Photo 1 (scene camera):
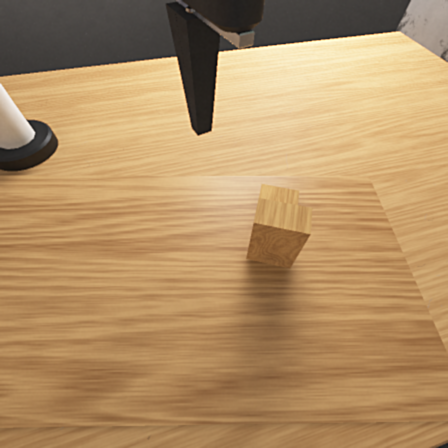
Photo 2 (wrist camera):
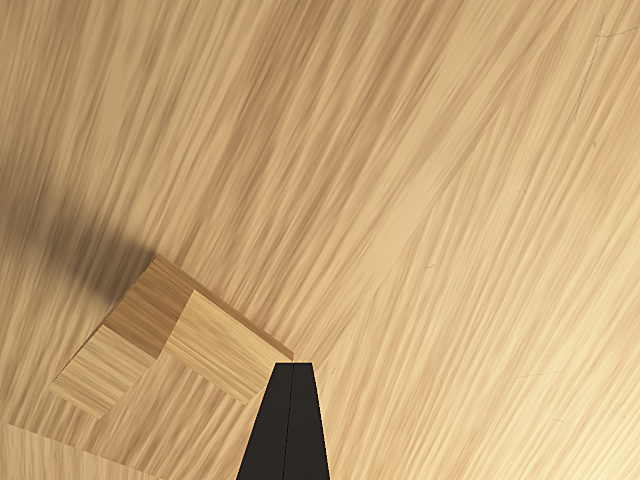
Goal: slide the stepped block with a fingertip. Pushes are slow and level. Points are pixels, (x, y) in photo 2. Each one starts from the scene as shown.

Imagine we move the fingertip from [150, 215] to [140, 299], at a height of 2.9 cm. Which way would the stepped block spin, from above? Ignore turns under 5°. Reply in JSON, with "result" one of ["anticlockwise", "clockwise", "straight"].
{"result": "anticlockwise"}

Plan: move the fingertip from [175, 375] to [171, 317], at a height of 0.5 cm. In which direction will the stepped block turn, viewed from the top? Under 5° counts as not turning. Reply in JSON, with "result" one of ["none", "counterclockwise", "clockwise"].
{"result": "counterclockwise"}

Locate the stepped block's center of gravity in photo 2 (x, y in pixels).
[158, 333]

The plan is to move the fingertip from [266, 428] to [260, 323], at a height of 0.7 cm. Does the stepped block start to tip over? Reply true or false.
false

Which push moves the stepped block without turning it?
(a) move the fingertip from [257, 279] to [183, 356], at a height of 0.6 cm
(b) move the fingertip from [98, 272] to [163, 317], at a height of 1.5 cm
(b)
